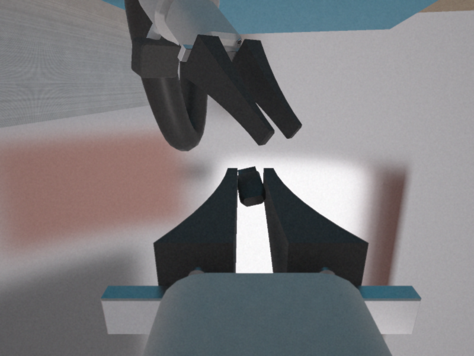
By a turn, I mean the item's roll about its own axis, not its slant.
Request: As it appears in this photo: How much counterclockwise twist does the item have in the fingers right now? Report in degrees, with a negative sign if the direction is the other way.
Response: +12
